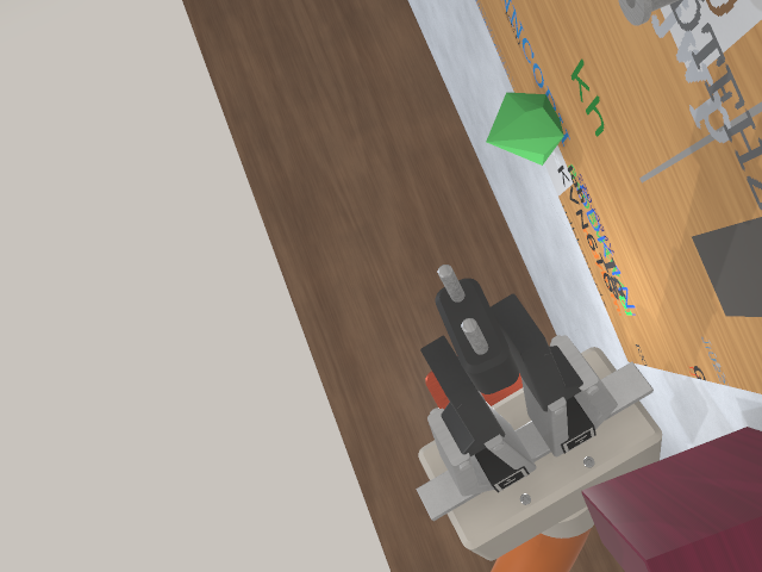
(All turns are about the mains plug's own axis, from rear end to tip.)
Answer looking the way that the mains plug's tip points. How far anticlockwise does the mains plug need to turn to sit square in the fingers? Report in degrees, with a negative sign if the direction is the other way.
-7
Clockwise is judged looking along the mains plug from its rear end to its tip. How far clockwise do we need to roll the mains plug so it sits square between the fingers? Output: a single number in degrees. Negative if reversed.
7
